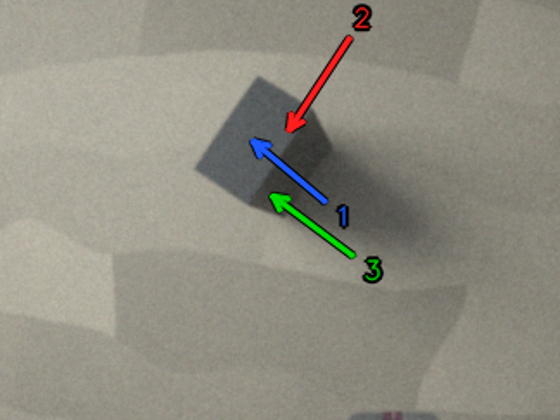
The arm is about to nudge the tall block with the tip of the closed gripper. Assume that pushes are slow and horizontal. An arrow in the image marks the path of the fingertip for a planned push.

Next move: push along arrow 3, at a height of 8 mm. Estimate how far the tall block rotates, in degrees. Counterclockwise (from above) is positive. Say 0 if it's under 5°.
-29

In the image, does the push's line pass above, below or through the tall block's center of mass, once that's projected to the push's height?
Below it

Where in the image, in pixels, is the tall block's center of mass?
(271, 155)

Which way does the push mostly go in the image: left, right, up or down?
left
